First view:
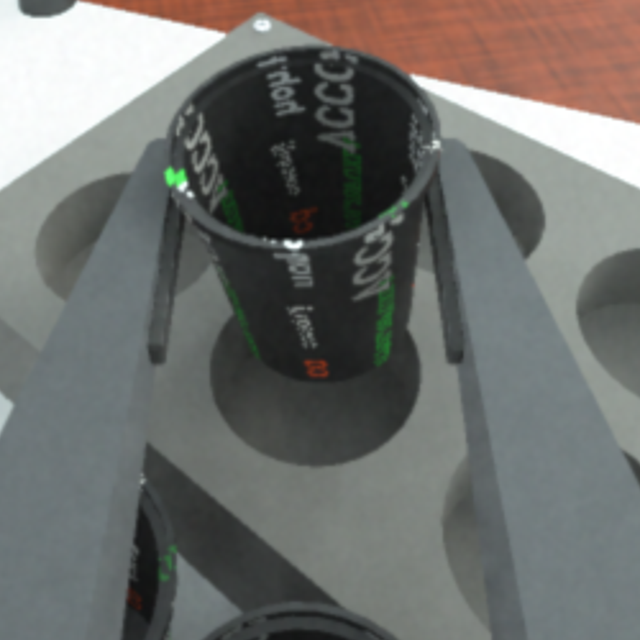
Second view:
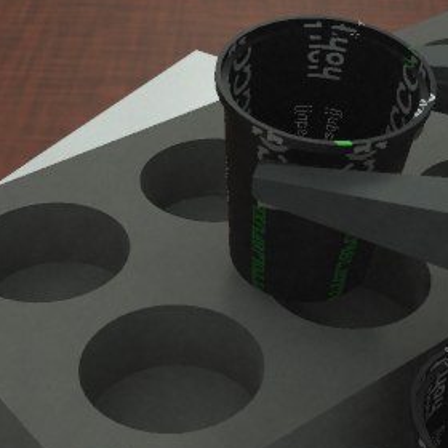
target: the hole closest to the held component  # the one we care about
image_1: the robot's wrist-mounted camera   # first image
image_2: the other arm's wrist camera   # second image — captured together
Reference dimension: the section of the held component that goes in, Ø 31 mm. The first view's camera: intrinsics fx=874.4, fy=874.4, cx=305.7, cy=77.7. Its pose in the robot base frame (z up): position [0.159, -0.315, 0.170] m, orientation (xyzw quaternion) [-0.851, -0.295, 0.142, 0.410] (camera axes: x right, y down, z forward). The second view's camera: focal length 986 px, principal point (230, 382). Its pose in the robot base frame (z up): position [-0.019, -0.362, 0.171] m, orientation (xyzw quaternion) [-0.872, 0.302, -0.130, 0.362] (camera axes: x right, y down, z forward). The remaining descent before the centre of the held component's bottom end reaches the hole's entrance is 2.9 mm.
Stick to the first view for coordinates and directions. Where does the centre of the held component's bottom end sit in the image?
(324, 303)

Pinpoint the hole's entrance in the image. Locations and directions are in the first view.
(315, 364)

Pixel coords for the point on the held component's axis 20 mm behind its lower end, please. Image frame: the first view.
(314, 234)

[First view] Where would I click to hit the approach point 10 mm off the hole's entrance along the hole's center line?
(315, 329)

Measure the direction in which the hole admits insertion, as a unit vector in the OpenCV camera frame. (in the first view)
[0.00, 0.78, 0.62]

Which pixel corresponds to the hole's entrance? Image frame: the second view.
(346, 273)

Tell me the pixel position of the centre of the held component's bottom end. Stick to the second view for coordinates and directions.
(300, 250)

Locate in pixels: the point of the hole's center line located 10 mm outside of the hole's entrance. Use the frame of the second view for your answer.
(351, 235)

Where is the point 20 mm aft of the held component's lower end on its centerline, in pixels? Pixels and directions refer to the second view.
(310, 177)

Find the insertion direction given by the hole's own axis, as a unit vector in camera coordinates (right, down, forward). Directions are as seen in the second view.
[-0.01, 0.71, 0.70]

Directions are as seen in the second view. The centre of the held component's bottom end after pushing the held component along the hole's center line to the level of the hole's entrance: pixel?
(299, 261)

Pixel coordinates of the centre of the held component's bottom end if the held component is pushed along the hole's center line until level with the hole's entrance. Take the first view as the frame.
(324, 312)

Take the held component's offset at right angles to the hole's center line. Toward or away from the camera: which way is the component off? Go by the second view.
Away from the camera

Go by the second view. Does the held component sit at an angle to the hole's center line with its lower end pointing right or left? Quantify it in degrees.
3 degrees left

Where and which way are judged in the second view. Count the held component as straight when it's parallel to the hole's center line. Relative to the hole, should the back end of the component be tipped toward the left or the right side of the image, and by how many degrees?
Toward the left side, 3 degrees

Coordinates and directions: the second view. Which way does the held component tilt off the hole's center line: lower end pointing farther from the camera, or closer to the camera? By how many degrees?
6 degrees farther

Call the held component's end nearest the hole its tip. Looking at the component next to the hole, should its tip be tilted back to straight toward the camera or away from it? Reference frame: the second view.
Its tip should be tilted back toward the camera.
